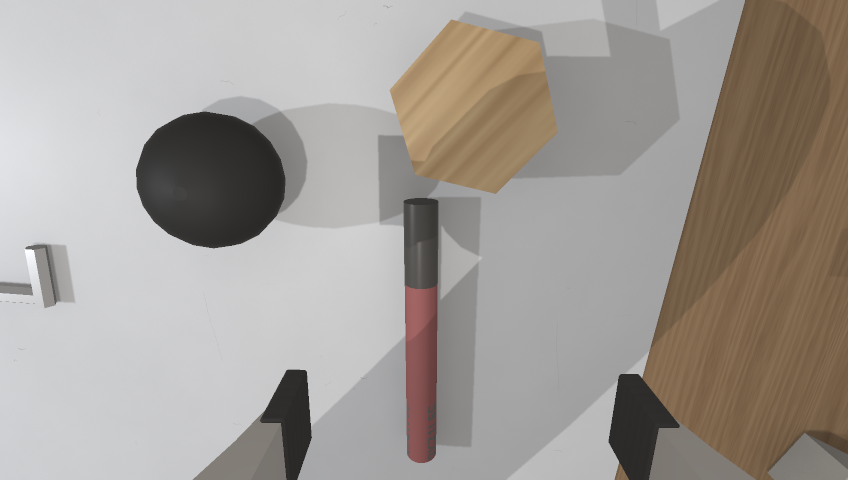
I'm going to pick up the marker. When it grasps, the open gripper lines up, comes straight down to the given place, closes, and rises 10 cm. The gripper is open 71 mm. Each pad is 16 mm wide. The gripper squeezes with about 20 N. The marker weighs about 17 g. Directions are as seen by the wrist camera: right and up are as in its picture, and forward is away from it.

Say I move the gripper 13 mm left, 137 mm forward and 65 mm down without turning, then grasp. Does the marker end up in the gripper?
Yes

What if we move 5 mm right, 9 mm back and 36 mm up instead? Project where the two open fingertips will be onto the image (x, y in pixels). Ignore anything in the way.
[321, 254] and [653, 258]

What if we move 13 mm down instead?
[309, 459] and [612, 463]

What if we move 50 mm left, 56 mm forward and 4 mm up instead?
[212, 336] and [407, 339]
